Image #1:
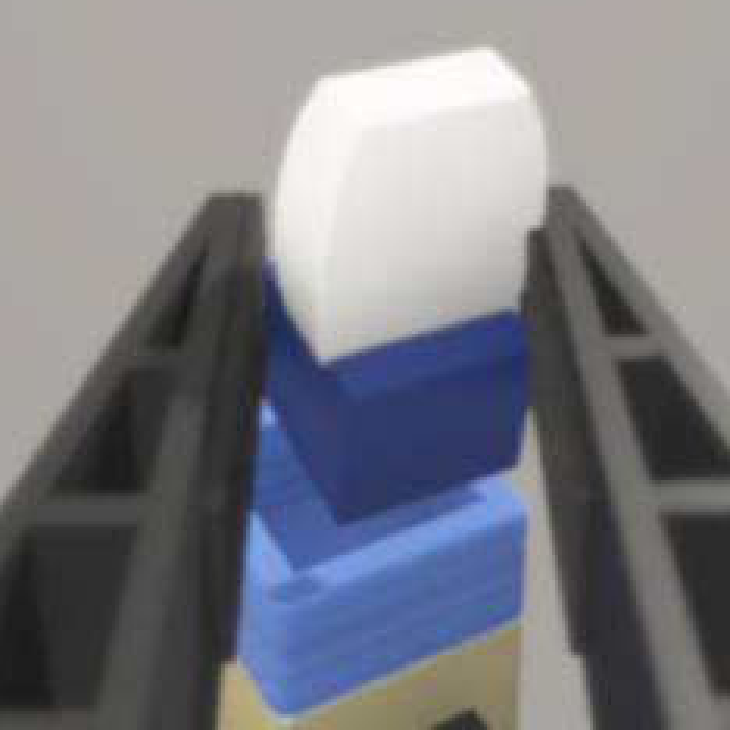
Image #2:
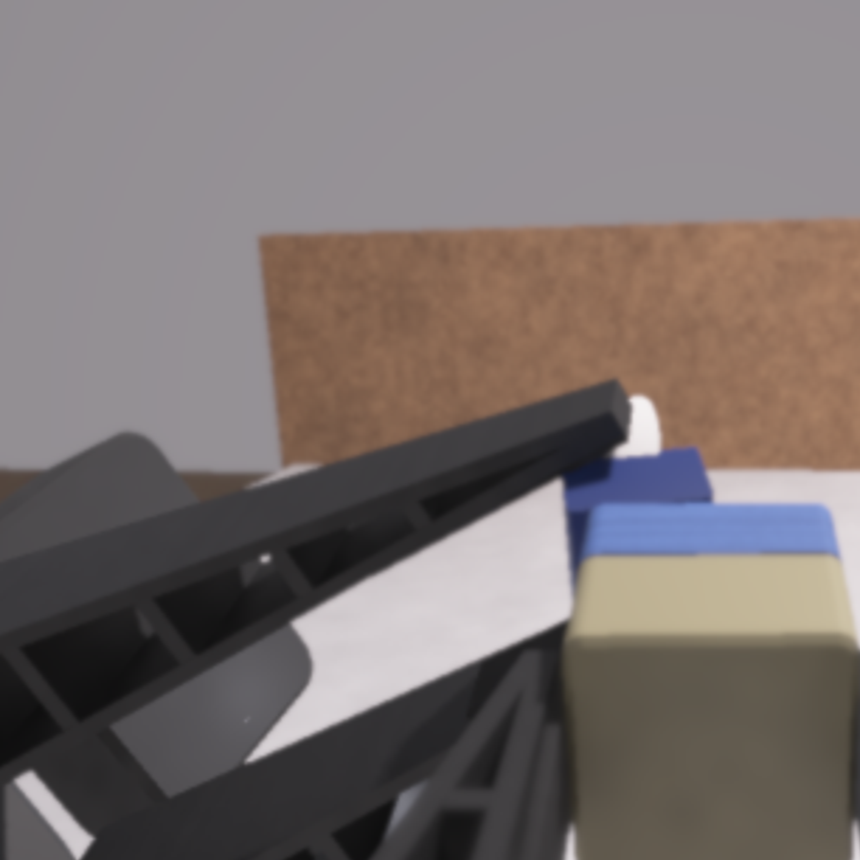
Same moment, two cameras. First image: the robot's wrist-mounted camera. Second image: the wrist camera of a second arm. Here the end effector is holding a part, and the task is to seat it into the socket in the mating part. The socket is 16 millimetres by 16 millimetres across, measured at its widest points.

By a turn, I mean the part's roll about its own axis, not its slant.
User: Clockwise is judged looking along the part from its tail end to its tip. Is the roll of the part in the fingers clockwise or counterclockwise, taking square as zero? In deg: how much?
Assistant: 26 degrees counterclockwise
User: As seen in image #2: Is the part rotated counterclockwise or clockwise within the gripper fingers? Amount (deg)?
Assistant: 26 degrees clockwise
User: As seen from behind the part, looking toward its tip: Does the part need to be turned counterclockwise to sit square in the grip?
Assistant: No
